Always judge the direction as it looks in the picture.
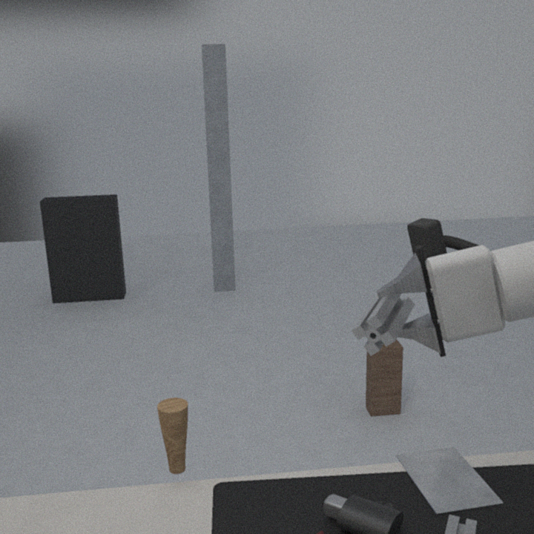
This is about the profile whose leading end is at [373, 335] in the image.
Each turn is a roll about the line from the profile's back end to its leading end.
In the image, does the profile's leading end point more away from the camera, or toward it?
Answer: Toward
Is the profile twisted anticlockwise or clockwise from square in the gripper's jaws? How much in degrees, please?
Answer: 27° anticlockwise
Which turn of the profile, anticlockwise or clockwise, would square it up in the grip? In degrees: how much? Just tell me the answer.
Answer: 27° clockwise
